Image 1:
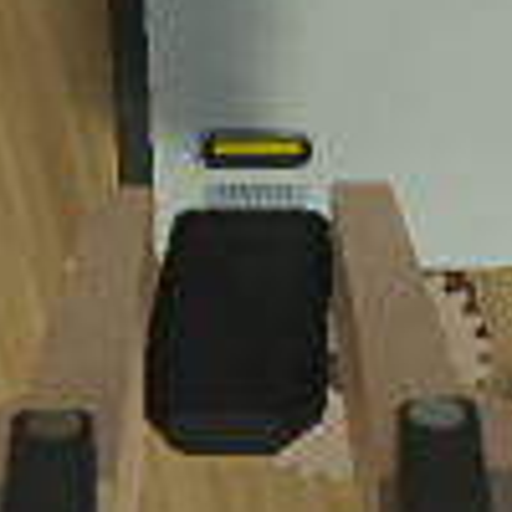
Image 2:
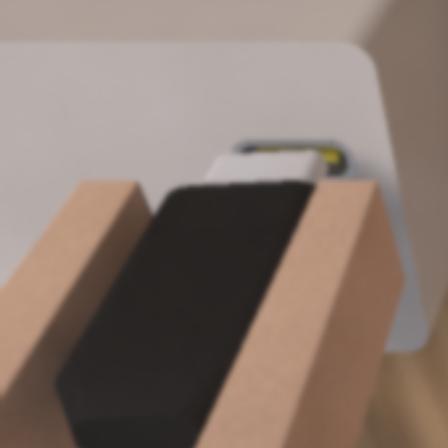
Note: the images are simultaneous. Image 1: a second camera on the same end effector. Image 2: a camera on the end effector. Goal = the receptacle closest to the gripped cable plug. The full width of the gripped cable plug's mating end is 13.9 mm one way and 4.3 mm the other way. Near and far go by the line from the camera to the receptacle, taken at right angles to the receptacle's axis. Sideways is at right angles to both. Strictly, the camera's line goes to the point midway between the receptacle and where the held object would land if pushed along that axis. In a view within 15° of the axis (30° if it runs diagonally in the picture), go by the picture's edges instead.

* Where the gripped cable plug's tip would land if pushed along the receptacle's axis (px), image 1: (256,175)
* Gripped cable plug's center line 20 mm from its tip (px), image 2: (222,264)
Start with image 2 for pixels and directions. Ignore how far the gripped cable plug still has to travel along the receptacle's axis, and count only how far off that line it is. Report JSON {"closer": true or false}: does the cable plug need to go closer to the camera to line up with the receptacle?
{"closer": false}
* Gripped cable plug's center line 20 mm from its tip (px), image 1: (245,285)
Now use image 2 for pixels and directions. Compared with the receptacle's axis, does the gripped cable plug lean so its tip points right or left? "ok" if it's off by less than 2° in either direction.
Left
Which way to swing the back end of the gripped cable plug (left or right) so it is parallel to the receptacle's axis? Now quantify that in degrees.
3.8° left
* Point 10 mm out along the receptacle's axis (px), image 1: (257,190)
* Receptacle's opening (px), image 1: (256,151)
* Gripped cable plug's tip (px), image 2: (272,165)
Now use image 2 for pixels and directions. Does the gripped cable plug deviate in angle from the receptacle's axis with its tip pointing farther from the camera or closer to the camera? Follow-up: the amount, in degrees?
3.1° farther
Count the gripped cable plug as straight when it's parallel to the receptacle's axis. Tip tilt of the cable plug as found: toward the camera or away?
As found, the tip is tilted 3.1° away from the camera.
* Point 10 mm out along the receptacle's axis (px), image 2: (266,206)
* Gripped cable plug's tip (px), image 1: (257,197)
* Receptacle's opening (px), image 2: (294,161)
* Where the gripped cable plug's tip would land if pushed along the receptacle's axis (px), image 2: (288,139)
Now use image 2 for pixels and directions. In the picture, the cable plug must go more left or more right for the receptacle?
More right
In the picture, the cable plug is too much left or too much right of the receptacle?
Too much left
